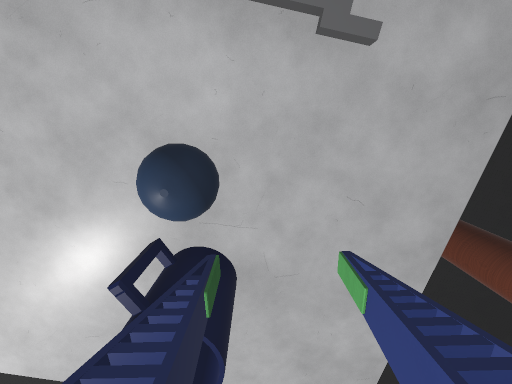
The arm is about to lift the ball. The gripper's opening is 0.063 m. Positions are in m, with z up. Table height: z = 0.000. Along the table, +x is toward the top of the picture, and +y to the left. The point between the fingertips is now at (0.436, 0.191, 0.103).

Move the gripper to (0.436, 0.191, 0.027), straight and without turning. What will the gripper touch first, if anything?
Nothing

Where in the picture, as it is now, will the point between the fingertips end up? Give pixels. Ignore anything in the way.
(269, 212)

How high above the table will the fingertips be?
0.027 m
